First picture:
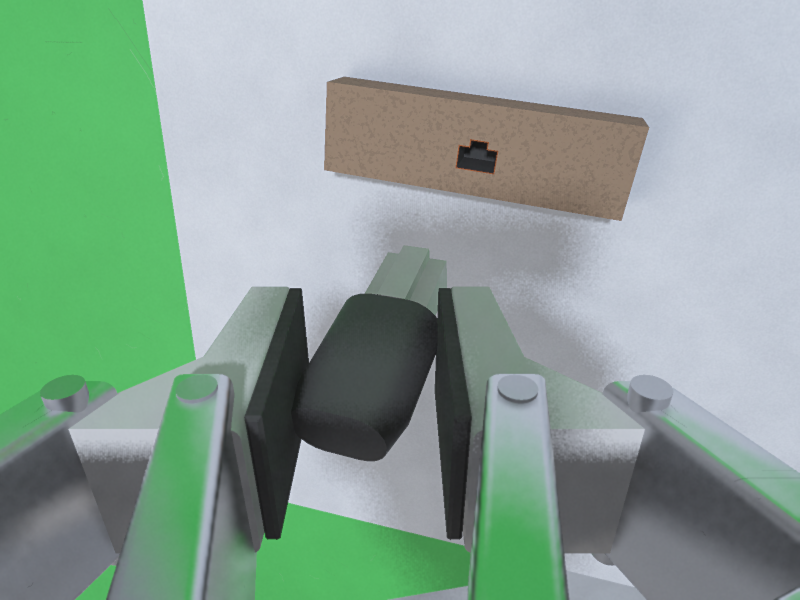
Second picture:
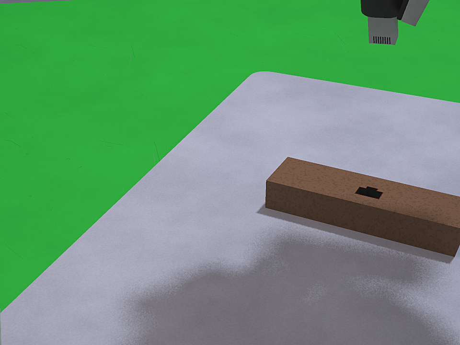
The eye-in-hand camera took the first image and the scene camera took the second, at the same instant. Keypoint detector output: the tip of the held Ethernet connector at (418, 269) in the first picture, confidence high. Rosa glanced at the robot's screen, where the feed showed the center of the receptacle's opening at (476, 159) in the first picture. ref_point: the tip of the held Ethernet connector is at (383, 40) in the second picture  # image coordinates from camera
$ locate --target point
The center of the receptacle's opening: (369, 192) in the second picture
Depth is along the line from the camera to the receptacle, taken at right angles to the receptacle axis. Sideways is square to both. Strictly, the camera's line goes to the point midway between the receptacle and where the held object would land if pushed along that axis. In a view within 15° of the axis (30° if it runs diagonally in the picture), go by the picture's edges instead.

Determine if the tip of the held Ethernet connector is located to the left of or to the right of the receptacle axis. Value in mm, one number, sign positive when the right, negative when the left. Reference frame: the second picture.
-0.6
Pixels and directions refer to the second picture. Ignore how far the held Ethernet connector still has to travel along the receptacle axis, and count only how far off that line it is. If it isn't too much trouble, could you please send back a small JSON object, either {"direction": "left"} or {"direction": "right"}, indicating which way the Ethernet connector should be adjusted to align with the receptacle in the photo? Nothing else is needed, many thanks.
{"direction": "right"}
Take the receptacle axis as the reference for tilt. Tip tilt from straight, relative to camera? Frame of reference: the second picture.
14° away from the camera.
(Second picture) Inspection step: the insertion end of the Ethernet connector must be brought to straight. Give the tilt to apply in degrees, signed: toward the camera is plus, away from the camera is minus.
14°
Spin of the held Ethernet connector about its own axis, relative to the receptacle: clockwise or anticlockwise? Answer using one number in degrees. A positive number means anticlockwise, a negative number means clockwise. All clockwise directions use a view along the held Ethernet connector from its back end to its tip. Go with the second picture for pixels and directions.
+5
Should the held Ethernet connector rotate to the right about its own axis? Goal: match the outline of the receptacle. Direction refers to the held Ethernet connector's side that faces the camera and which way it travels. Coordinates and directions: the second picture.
No
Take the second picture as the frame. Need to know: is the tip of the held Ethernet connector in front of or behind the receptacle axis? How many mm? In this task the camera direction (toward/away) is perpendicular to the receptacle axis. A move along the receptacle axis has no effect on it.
In front, 2.9 mm
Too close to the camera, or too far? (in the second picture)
Too close.
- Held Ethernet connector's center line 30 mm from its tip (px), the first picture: (361, 385)
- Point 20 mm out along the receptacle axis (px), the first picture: (466, 175)
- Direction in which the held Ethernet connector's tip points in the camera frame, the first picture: [0.32, -0.64, 0.70]
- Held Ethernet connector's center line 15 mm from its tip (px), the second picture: (382, 10)
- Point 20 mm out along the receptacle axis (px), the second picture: (372, 157)
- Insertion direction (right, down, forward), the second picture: [-0.01, 0.87, 0.49]
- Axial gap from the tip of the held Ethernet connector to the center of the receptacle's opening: 80.0 mm
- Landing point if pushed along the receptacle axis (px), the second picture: (367, 195)
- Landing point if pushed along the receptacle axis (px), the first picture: (475, 168)
